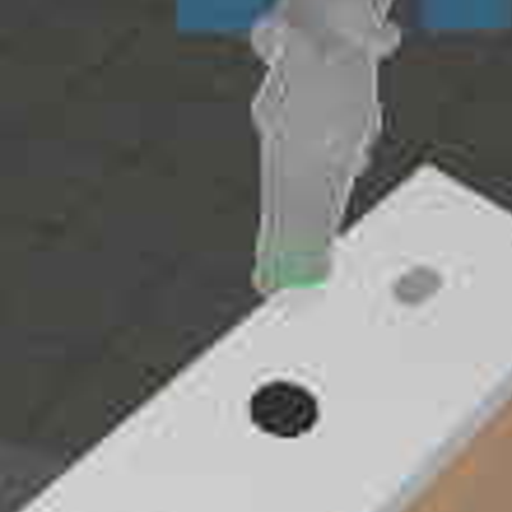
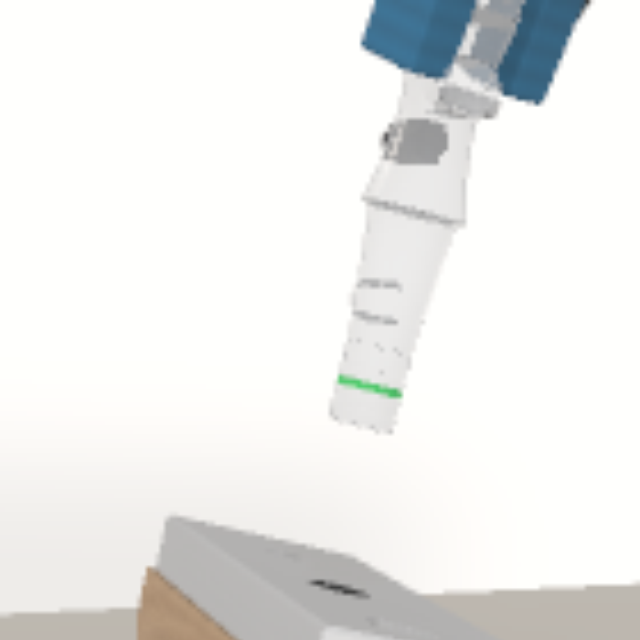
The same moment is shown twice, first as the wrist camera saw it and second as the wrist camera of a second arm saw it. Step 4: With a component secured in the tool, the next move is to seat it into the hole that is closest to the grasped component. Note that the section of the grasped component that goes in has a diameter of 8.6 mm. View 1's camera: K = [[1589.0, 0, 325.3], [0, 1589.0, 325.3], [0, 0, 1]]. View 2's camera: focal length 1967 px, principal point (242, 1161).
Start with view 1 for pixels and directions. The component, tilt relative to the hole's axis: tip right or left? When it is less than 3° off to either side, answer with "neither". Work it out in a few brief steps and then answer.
Tip at (290, 285)
30 mm back along its center line: (321, 85)
If it were straight, that would be at (320, 85)
The difference has a component of 1.5 px right
At about 9.8 px/mm, that's 1.5 / 9.8 = 0.2 mm
Its back end leans asin(0.2 / 30) = 0° that way
So: neither
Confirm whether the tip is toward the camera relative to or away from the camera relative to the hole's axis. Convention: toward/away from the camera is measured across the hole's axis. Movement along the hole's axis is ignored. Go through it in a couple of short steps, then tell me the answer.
View 1: tip at (290, 285), hole at (284, 409)
View 2: tip at (359, 426), hole at (338, 588)
Let g be the gap along the axis, d the offset away from view 1's camera, and s the offset to the right in view 1
s ≈ -1.5 mm
In view 1 it looks 14.3 mm out along the axis: 0.63 g + 0.78 d = 14.3
In view 2 it looks 20.3 mm out along the axis: 0.99 g + 0.06 d + 0.08 s = 20.3
Solving: g = 20.5 mm, d = 1.8 mm
So: Away
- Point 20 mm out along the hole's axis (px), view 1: (301, 301)
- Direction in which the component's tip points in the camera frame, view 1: [-0.12, 0.66, 0.74]
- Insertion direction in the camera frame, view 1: [-0.12, 0.66, 0.74]
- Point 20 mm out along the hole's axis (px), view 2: (377, 433)
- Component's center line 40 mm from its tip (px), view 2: (444, 88)
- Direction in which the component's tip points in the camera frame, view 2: [-0.24, 0.90, 0.37]
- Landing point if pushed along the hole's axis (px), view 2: (320, 583)
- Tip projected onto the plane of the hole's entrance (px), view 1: (273, 395)
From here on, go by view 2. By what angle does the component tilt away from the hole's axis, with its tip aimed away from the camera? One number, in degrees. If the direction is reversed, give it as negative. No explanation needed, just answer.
0
